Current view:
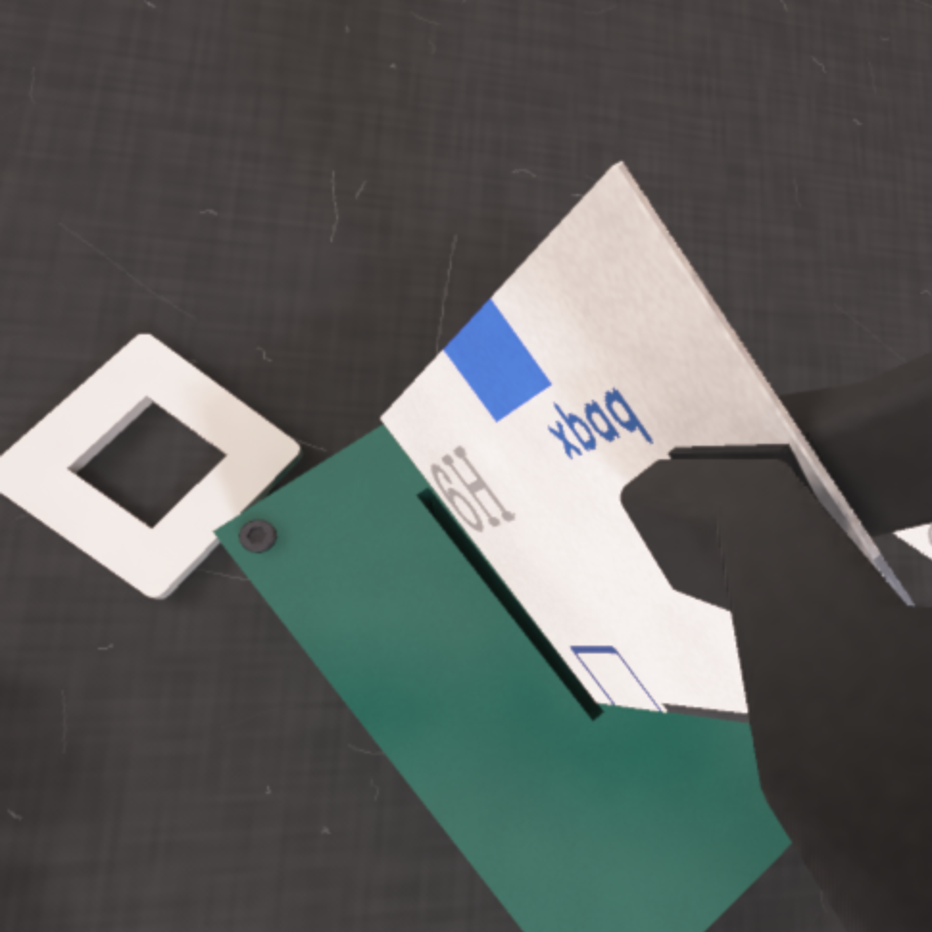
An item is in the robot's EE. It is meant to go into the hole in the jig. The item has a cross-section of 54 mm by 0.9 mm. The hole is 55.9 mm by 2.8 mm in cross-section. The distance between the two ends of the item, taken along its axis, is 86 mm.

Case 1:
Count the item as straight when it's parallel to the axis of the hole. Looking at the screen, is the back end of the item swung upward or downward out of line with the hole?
downward
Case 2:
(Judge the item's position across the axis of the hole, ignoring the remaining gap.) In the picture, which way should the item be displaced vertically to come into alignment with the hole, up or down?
Down
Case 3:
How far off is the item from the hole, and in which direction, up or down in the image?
1.7 mm up
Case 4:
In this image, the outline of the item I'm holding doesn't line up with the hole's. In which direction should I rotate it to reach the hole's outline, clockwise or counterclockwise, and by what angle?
Clockwise, 1.5°.
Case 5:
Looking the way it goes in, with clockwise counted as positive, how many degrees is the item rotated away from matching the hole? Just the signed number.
-1.5
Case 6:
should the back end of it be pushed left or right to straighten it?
left
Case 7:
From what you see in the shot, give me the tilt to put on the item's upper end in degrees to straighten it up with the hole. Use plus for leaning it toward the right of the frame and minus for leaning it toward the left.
-15.4°
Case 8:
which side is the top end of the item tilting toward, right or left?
right
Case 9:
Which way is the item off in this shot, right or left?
It's off to the left.
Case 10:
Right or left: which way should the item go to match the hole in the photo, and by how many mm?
Right, 3.8 mm
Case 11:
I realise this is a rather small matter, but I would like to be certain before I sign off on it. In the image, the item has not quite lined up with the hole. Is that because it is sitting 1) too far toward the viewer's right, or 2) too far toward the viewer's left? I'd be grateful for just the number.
2
